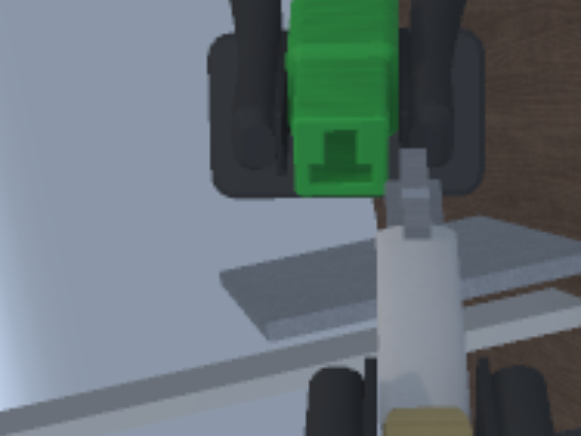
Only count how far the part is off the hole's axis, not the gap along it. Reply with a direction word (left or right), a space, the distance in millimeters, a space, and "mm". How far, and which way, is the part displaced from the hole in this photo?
right 9.1 mm
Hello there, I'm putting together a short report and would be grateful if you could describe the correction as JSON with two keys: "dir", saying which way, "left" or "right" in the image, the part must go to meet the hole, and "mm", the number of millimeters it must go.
{"dir": "left", "mm": 9.1}
